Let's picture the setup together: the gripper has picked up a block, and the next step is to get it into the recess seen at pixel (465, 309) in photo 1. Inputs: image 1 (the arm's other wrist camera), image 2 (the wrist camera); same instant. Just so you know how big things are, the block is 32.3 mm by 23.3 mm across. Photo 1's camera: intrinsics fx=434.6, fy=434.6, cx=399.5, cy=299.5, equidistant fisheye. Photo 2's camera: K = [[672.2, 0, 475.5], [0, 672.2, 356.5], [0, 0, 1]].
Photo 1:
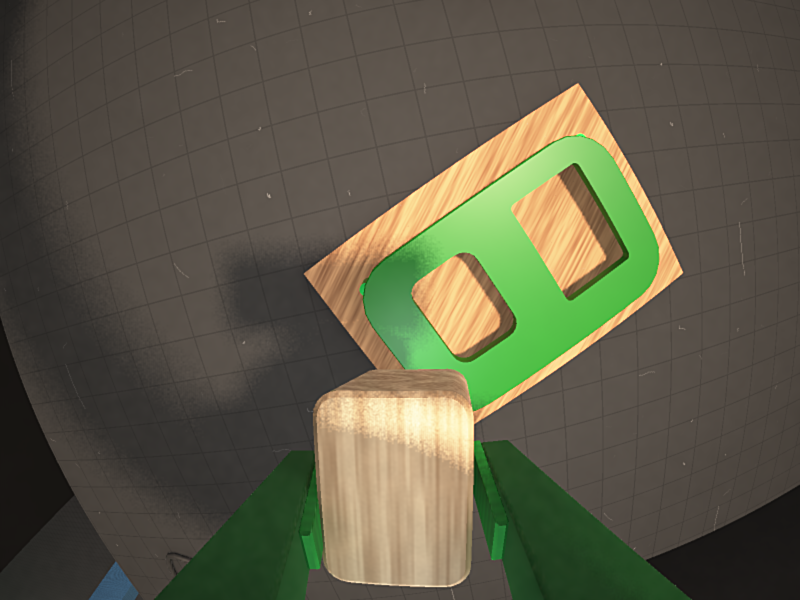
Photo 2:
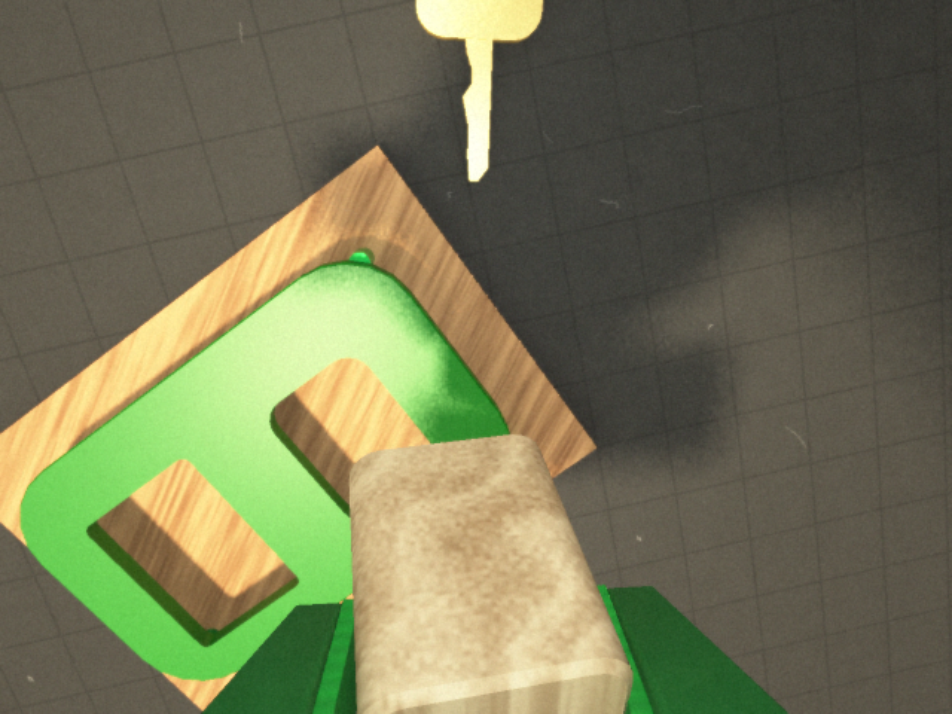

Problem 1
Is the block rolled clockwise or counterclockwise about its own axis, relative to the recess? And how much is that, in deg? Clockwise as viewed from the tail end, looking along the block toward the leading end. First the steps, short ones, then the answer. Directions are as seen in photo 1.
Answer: Across its leading end, its midline runs from [364, 441] to [463, 442]
Matched to the recess, that would run from [373, 467] to [455, 415]
So it's rolled about 33° clockwise
Final answer: 33° clockwise

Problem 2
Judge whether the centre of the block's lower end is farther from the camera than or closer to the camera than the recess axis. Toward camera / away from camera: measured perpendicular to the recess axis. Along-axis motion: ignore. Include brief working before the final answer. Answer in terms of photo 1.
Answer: Photo 1: leading end at [413, 442], recess at [465, 309]
Photo 2: leading end at [448, 535], recess at [355, 442]
Let g be the gap along the axis, d the offset away from photo 1's camera, and s the offset to the right in photo 1
s ≈ -22.0 mm
In photo 1 it looks 20.0 mm out along the axis: 0.28 g + 0.93 d + 0.25 s = 20.0
In photo 2 it looks 8.9 mm out along the axis: 0.39 g - 0.79 d + 0.48 s = 8.9
Solving: g = 65.5 mm, d = 7.7 mm
Final answer: farther

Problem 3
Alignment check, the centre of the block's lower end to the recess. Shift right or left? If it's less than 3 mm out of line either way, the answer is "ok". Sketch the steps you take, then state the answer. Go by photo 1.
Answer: Leading end at [413, 442], recess at [465, 309]
Gap along the axis ≈ 65.6 mm
Pushed straight in, it lands at [410, 345]
Its miss has a component of 62.5 px left
Scale that way ≈ 2.84 px/mm
Offset = 62.5 / 2.84 = 22.0 mm
Final answer: right

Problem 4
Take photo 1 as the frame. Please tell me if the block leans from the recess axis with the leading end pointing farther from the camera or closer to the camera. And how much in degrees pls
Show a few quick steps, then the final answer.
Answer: Leading end at [413, 442]
30 mm back along its center line: [394, 495]
If it were straight, that would be at [416, 539]
The difference has a component of 43.0 px closer to the camera
At about 4.86 px/mm, that's 43.0 / 4.86 = 8.8 mm
Its tail end leans asin(8.8 / 30) = 17° that way, so its leading end points farther from the camera
Final answer: 17° farther

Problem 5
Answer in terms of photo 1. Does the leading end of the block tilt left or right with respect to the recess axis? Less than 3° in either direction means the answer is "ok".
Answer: ok

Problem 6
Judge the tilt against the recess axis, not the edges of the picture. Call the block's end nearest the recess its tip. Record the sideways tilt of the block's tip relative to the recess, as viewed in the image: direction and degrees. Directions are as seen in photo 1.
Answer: Right, 2°

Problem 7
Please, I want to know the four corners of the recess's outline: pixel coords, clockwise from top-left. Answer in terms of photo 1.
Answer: [404, 290], [468, 245], [522, 327], [461, 368]

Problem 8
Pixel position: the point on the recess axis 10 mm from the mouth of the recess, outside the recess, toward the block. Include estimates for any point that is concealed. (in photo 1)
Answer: [469, 316]

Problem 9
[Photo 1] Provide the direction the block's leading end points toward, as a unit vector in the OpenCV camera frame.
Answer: [0.13, 0.06, 0.99]

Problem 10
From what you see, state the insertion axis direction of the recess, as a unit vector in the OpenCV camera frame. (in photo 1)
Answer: [0.01, -0.22, 0.98]

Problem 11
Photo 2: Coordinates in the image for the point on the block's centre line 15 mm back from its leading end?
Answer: [468, 633]

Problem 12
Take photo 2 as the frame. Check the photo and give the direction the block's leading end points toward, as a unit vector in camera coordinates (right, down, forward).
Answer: [-0.18, -0.51, 0.84]

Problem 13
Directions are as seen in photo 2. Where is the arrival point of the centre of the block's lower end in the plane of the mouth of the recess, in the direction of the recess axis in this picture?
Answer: [439, 384]

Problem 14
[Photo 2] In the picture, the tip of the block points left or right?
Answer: left

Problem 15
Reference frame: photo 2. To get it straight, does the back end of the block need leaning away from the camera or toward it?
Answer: Toward the camera

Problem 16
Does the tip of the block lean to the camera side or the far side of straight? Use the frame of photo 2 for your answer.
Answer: It leans to the camera side, by 15°.
